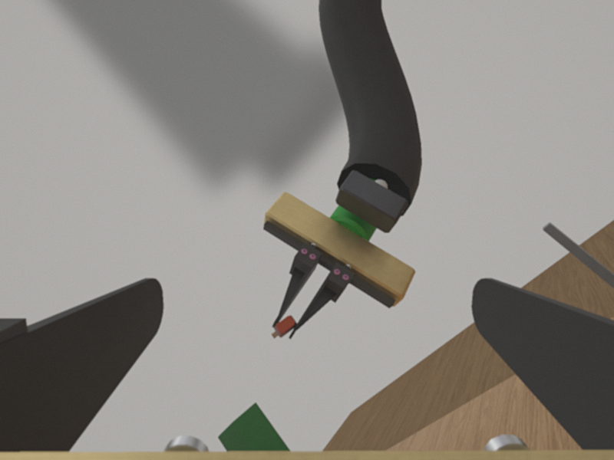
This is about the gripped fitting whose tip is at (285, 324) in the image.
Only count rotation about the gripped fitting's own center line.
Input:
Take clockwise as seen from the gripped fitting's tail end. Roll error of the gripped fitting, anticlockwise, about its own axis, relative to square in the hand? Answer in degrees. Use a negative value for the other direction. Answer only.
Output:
21

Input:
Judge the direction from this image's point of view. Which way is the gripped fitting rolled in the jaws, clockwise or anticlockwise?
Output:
Clockwise

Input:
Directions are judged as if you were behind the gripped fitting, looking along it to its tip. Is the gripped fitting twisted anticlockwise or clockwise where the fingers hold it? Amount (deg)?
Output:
21 deg anticlockwise
